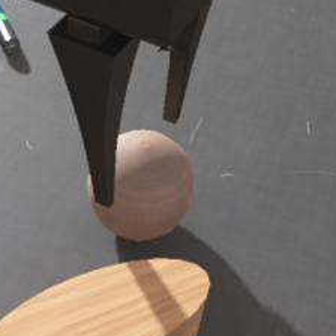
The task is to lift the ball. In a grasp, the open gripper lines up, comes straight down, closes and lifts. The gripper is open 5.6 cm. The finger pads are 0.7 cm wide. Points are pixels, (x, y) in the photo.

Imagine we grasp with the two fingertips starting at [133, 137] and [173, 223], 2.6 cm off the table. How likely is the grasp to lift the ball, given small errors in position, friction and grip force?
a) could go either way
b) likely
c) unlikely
b
